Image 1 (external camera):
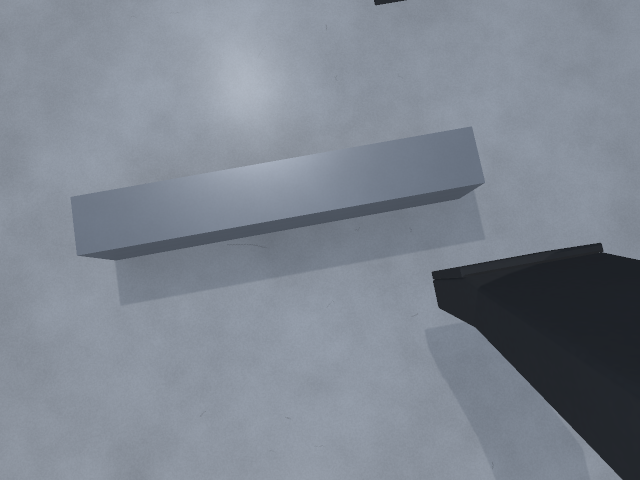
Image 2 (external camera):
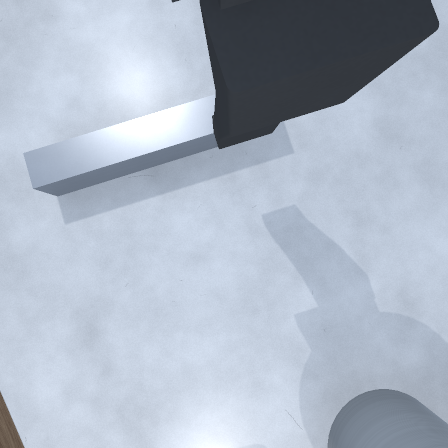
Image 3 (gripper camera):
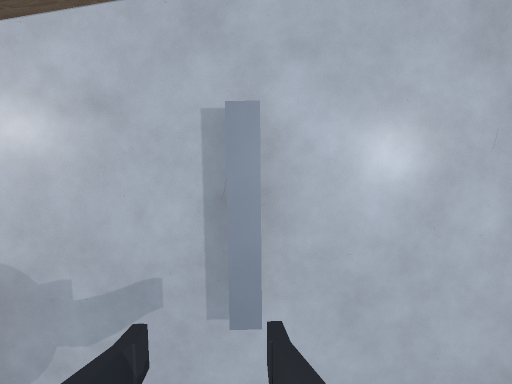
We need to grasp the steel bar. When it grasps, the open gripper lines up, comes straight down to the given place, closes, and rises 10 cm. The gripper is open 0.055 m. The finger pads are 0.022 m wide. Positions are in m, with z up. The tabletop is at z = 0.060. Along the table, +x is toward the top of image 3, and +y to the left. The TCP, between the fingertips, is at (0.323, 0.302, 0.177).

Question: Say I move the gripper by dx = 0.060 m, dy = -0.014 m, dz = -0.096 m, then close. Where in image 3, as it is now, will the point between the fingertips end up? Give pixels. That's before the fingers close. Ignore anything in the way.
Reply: (241, 194)

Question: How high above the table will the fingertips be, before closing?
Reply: 0.021 m

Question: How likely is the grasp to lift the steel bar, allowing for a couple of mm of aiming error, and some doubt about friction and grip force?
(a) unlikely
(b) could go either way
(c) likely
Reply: c

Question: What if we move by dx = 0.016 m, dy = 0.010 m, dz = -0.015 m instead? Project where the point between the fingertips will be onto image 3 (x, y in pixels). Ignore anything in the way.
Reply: (192, 297)

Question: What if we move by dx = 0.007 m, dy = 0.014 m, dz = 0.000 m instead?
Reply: (177, 330)
